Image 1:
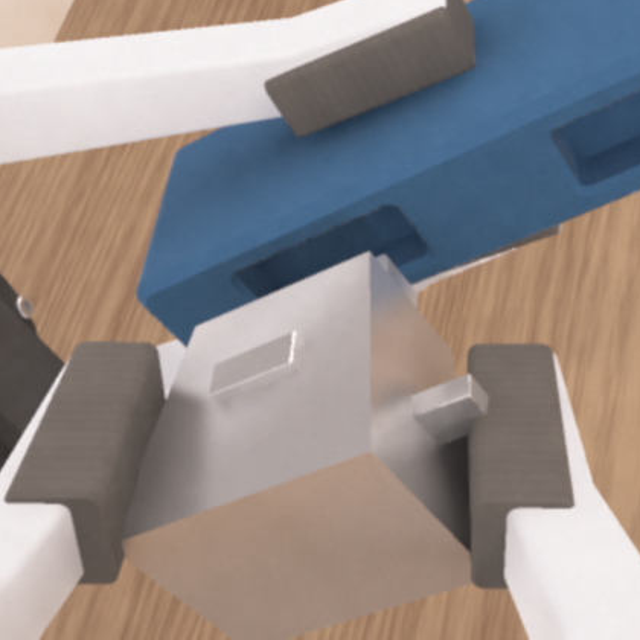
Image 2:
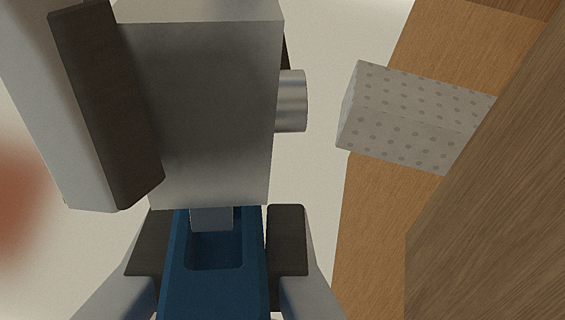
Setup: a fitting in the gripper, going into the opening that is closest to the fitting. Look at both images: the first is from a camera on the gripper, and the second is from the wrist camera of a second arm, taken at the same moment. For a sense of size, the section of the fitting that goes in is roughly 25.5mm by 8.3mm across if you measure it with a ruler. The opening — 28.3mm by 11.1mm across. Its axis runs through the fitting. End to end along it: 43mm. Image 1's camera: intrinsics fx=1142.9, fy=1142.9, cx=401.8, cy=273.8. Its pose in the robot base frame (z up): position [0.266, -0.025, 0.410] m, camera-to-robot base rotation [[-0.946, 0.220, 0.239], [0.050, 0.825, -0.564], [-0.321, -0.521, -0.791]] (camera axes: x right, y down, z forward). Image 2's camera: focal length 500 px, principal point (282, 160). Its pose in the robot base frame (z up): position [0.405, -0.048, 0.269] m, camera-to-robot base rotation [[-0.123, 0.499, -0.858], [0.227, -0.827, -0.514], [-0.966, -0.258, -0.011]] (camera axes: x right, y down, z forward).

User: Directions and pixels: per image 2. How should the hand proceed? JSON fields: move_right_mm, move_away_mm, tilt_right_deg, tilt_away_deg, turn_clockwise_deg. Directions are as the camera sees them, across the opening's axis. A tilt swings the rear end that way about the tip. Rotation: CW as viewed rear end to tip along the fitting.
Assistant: {"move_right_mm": 0.0, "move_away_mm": 0.0, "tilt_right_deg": 0, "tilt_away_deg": 0, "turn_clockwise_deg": 0}
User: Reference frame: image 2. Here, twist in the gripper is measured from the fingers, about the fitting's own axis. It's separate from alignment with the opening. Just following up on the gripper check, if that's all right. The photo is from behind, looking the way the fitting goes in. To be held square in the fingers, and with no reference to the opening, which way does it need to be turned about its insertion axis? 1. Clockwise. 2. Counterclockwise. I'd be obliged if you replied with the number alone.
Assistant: 1
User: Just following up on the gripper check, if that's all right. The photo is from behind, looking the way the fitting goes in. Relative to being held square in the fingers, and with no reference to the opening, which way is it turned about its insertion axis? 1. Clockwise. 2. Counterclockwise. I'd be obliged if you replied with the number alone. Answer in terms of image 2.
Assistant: 2
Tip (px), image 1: (327, 301)
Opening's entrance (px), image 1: (331, 267)
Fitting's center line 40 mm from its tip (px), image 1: (304, 537)
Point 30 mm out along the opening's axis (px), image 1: (315, 424)
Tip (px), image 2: (214, 197)
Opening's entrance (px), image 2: (217, 223)
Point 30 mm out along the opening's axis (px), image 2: (207, 102)
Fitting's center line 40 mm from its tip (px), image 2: (200, 14)
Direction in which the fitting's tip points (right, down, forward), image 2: [0.00, 0.87, 0.50]
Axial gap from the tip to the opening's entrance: 7.3 mm
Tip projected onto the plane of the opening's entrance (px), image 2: (216, 223)
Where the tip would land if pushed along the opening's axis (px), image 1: (331, 267)
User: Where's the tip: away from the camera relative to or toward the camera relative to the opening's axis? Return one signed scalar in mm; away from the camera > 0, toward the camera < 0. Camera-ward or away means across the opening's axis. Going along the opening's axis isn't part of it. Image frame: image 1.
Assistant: 0.0
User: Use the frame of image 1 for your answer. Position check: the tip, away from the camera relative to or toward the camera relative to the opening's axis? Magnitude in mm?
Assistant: 0.0 mm
